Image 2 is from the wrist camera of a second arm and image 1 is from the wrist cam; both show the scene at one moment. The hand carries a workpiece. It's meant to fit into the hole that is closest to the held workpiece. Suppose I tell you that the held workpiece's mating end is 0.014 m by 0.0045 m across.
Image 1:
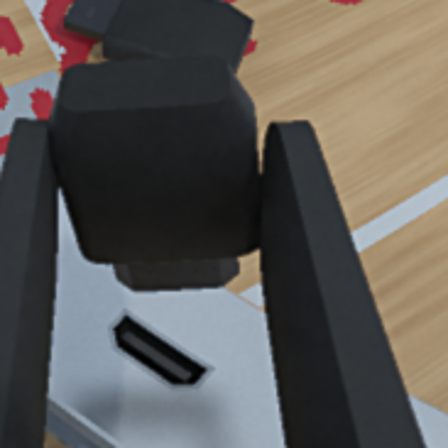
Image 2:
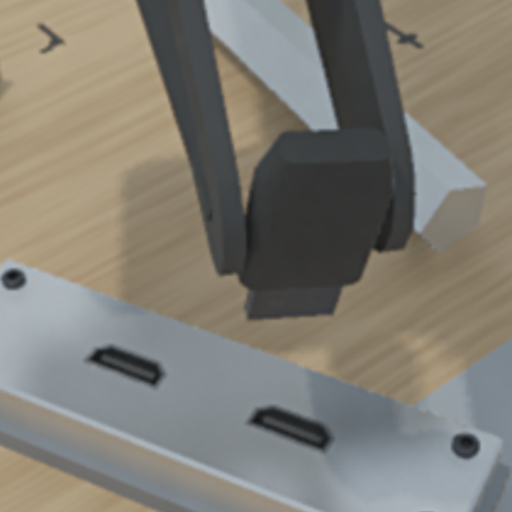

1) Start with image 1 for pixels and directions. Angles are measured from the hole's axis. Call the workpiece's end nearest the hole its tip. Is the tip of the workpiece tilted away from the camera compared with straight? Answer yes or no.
no
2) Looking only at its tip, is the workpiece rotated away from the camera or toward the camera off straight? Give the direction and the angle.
Toward the camera, 7°
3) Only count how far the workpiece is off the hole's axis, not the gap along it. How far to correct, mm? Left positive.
1.8 mm
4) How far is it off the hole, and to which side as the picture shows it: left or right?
1.8 mm to the right
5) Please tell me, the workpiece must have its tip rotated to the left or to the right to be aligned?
To the left.
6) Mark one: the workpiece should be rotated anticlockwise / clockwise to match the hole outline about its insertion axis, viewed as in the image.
clockwise
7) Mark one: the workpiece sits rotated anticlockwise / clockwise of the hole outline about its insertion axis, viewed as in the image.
anticlockwise
